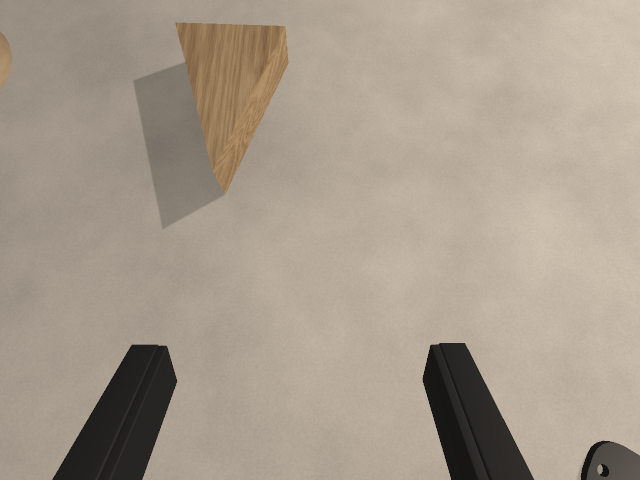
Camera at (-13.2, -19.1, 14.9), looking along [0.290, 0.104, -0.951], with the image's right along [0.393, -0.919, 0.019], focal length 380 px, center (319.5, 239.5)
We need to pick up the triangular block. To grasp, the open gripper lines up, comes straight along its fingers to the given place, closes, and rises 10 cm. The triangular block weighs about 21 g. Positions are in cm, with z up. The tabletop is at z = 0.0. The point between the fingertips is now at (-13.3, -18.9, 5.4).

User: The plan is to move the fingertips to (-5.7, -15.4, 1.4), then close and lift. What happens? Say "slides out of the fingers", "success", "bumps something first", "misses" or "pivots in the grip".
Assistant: bumps something first

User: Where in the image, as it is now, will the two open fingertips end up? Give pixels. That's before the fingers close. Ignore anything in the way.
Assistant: (228, 145) and (376, 146)

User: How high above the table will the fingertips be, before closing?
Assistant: 1.4 cm

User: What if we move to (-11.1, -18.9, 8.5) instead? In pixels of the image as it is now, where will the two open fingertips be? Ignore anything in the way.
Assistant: (177, 238) and (514, 238)

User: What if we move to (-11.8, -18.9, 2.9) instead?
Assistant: (226, 314) and (418, 314)

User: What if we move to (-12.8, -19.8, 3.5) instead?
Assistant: (233, 359) and (442, 358)

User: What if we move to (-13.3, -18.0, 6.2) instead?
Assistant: (125, 346) and (399, 345)

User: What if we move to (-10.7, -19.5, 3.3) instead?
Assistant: (260, 287) and (454, 287)

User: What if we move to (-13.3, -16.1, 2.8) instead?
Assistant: (122, 325) and (316, 324)

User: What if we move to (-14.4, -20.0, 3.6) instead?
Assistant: (211, 418) and (432, 416)

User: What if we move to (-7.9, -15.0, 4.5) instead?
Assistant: (162, 143) and (355, 144)
